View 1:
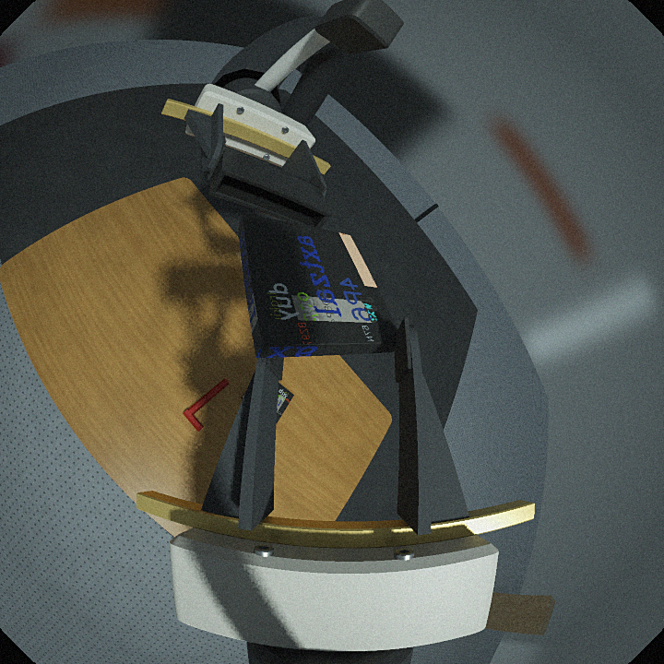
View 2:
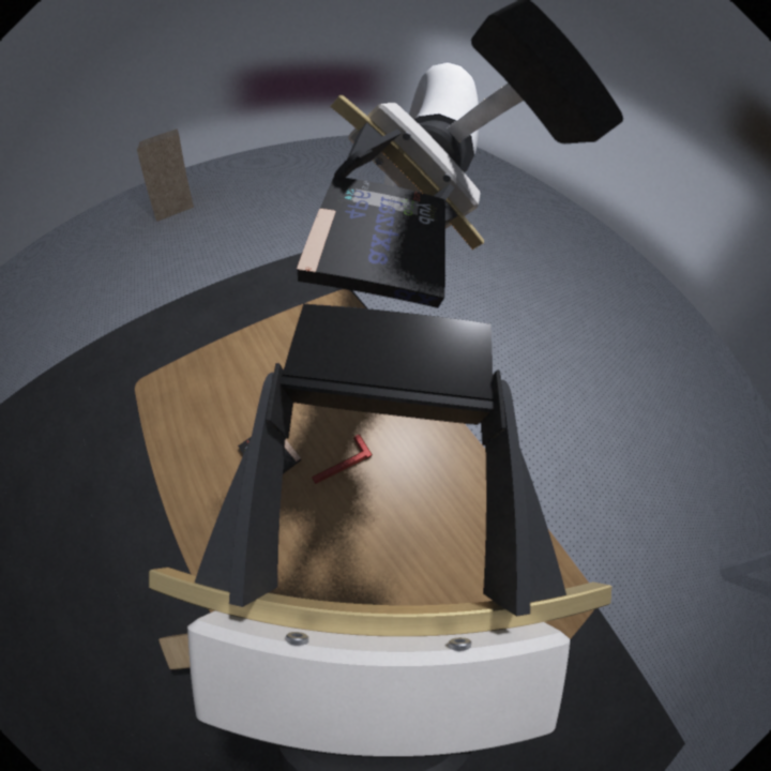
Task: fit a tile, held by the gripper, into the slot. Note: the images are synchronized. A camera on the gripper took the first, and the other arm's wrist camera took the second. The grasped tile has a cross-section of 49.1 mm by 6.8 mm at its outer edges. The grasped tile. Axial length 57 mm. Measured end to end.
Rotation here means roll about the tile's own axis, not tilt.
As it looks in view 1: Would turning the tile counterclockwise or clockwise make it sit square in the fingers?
Counterclockwise
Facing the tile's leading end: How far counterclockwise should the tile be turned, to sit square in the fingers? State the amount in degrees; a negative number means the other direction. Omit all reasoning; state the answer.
-29
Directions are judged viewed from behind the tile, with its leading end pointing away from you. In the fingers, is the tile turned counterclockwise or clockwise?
Clockwise
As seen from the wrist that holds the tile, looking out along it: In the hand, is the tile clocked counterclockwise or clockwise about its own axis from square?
Clockwise
